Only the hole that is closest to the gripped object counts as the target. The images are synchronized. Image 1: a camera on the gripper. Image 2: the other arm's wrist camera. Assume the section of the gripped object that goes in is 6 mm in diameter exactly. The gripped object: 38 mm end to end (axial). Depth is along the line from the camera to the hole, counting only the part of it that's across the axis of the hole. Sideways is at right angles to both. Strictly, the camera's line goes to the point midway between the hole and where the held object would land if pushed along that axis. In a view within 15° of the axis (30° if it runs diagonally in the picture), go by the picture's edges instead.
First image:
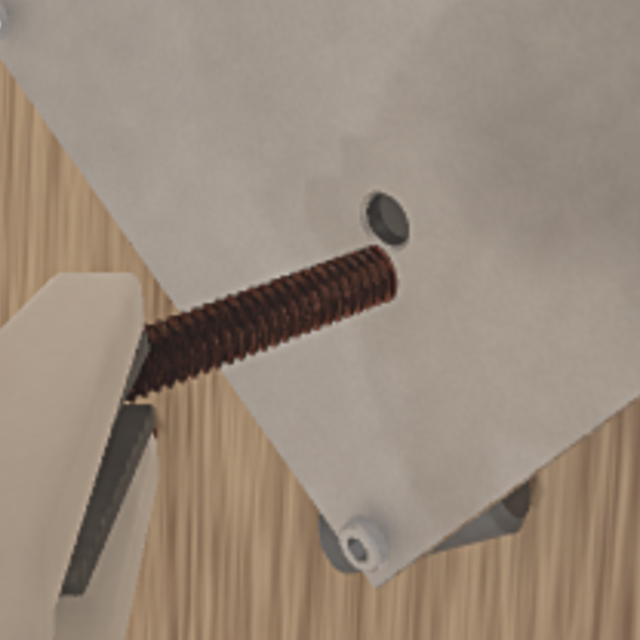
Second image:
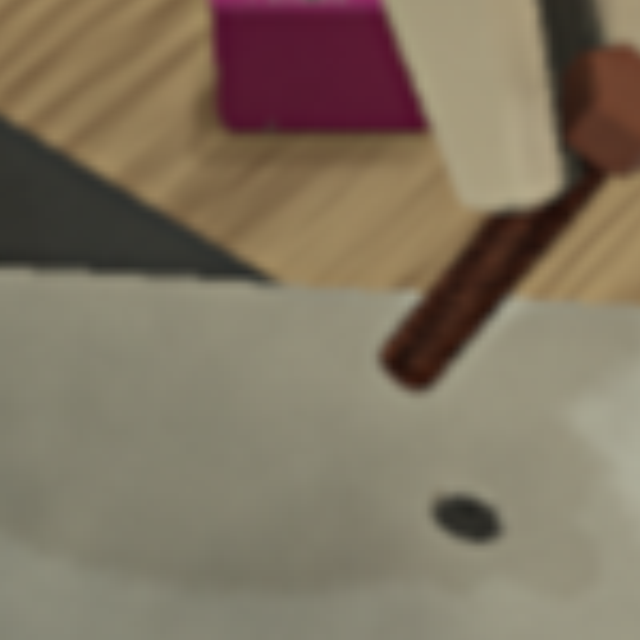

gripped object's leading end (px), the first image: (382, 272)
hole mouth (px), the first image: (384, 222)
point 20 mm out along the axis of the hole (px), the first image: (252, 299)
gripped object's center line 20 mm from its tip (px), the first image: (190, 343)
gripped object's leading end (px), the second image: (407, 366)
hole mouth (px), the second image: (469, 514)
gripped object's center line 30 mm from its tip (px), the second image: (585, 152)
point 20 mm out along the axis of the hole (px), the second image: (534, 340)
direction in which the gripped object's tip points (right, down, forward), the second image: [-0.51, 0.62, 0.60]
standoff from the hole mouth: 11.4 mm
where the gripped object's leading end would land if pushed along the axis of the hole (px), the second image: (373, 464)
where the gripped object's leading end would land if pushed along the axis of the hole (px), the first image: (451, 228)
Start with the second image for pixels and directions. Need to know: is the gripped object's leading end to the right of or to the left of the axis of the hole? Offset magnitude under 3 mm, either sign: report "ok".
left
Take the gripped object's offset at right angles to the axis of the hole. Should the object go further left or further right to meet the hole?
right
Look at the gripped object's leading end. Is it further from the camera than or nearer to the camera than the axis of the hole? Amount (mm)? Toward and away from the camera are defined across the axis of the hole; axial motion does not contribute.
further, 2.0 mm
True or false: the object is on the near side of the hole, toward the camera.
False
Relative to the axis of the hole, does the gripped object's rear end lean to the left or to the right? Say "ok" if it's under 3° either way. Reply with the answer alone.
right
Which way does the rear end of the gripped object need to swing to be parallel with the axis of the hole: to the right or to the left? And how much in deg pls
left, 15°
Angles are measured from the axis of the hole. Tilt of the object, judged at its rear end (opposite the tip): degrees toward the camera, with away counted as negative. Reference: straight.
7°
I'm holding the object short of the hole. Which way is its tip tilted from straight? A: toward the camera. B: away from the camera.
B
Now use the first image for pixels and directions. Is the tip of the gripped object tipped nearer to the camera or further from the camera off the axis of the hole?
nearer
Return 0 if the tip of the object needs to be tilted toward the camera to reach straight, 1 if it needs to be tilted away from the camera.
1
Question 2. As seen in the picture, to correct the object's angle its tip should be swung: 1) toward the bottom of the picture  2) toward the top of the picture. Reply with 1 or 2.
2
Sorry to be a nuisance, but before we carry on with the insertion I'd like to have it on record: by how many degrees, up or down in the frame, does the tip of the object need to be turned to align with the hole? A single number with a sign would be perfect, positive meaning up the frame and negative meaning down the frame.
+10°
